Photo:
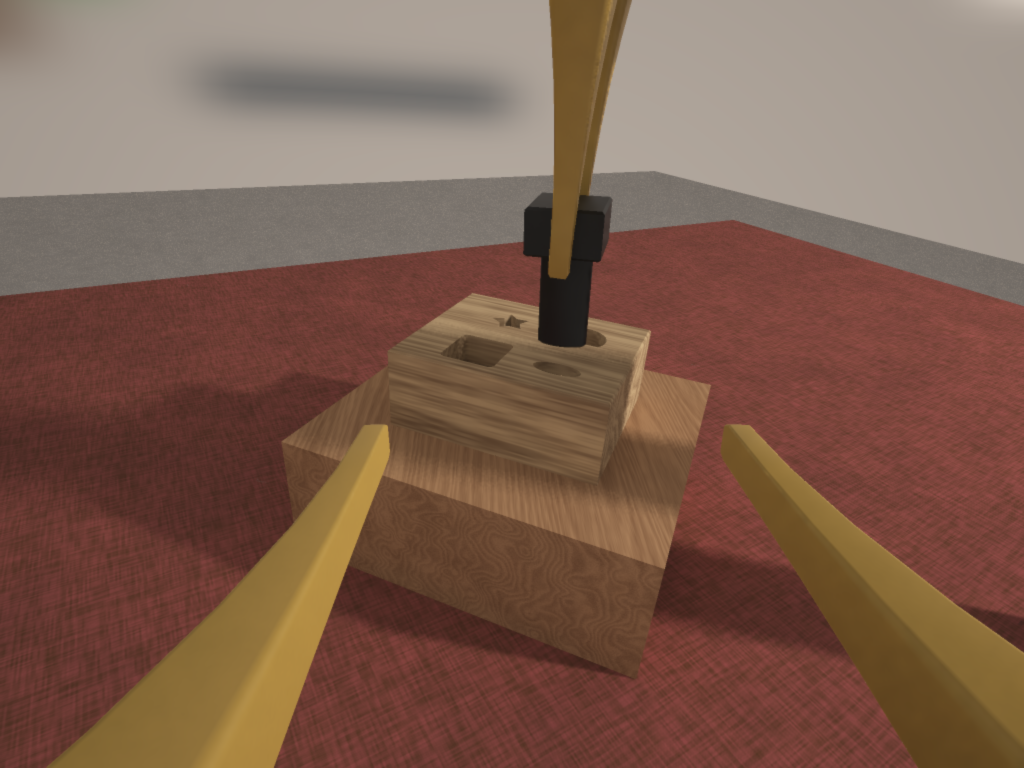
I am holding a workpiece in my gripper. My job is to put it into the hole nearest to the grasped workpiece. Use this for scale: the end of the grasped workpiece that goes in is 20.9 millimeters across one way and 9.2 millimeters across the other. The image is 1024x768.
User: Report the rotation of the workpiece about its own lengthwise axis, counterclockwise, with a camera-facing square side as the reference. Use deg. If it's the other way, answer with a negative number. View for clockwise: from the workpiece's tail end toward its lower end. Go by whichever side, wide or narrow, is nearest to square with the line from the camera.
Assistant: -8

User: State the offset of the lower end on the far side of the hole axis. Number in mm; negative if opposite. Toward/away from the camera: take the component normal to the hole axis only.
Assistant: -0.3

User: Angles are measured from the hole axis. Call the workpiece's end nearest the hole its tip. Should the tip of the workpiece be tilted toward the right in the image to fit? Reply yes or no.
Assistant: no

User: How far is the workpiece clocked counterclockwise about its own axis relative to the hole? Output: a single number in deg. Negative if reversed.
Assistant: 9
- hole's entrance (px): (556, 369)
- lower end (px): (561, 343)
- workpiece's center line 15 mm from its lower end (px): (563, 310)
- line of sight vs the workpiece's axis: 65 deg
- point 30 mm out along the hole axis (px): (563, 305)
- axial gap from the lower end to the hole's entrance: 12.6 mm
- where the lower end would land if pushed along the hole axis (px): (558, 369)
